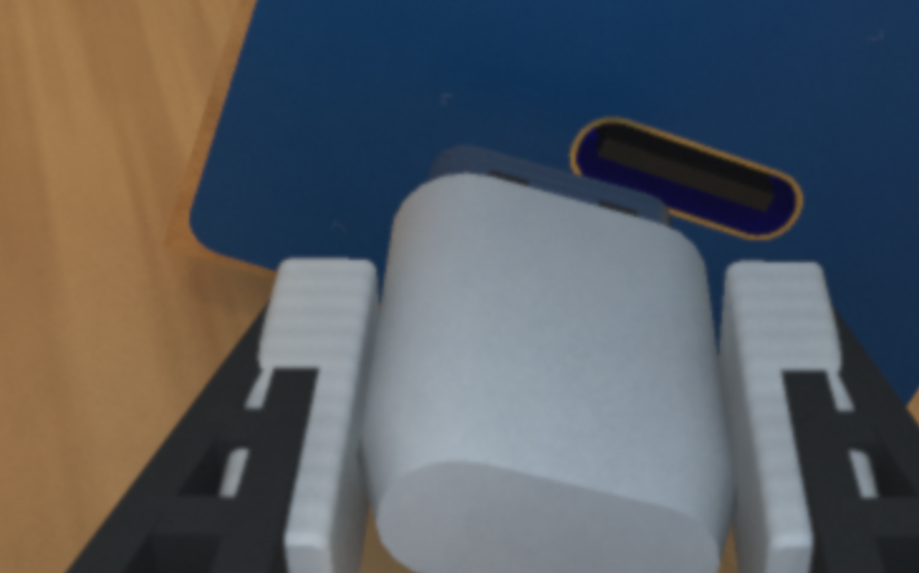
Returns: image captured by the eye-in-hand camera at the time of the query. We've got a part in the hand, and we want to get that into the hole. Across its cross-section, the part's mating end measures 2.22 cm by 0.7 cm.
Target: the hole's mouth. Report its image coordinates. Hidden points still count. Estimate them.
(687, 180)
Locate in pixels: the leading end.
(551, 200)
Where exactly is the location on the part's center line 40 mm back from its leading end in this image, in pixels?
(550, 529)
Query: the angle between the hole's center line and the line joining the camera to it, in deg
32.8°
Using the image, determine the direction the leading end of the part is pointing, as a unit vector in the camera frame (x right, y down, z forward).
[-0.01, -0.54, 0.84]
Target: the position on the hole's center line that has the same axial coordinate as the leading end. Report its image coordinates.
(695, 237)
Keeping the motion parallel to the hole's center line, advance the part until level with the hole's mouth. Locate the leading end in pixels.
(551, 144)
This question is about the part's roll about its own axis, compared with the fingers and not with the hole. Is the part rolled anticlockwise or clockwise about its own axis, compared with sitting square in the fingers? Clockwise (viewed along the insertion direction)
clockwise
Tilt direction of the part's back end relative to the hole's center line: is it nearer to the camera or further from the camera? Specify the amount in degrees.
0.0°
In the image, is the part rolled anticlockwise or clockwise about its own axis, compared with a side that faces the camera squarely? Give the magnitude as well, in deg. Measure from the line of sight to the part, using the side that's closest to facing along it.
clockwise, 18.1°
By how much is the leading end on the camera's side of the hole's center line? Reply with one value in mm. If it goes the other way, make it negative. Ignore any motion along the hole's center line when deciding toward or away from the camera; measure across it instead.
5.1
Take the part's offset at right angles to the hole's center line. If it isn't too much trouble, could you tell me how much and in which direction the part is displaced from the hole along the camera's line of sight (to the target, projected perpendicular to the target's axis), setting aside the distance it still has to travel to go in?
5.1 mm toward the camera
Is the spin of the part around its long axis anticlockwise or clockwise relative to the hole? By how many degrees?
anticlockwise, 3.1°
